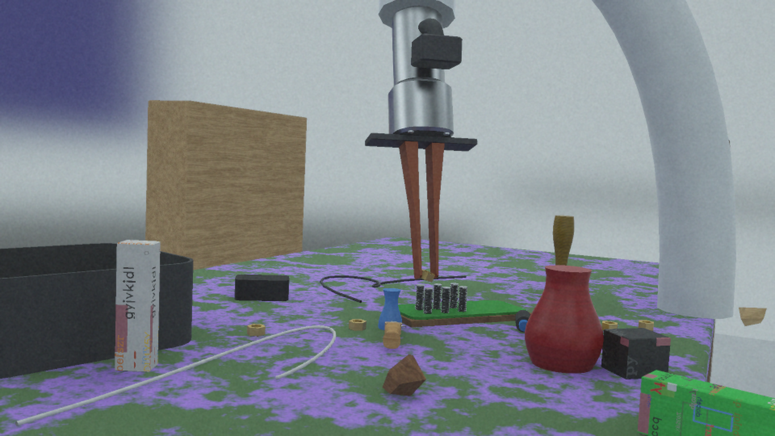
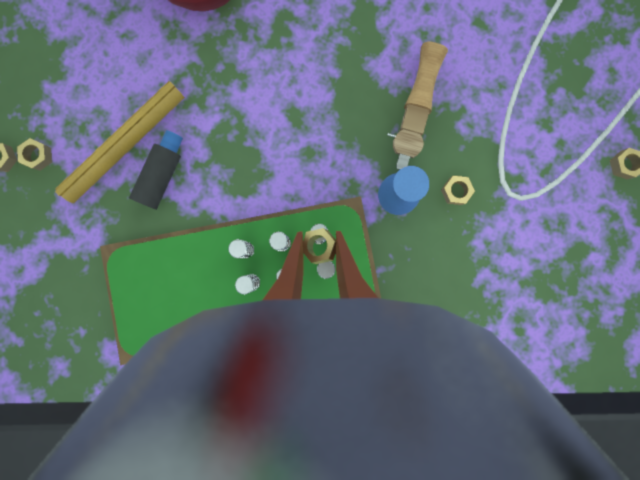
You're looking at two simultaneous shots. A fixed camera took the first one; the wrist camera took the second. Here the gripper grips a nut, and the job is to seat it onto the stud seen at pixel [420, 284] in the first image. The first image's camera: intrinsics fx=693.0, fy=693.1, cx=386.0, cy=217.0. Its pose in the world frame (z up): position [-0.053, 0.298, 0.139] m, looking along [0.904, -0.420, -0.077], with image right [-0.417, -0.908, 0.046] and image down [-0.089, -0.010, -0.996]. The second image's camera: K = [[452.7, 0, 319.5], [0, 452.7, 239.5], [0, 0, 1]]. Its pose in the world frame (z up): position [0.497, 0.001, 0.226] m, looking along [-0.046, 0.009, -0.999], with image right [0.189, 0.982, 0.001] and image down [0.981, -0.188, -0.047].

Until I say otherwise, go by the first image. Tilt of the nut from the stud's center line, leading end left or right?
Left
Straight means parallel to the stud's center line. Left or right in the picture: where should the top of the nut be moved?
Left
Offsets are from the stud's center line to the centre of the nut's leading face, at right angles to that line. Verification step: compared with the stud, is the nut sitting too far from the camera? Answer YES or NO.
NO
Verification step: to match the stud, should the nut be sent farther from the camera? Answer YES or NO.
YES
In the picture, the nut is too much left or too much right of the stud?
Too much right
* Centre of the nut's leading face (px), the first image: [425, 279]
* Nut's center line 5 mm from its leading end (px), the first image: [427, 274]
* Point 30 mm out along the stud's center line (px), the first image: [422, 252]
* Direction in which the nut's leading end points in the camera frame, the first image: [-0.38, 0.92, 0.08]
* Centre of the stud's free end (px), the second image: [326, 269]
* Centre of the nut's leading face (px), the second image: [322, 247]
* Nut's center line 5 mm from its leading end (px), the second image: [318, 245]
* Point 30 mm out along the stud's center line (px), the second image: [327, 270]
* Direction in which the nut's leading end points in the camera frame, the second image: [0.32, 0.13, 0.94]
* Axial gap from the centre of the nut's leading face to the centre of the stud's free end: 7 mm
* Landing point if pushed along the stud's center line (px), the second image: [322, 247]
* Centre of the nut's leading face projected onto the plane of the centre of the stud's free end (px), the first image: [425, 286]
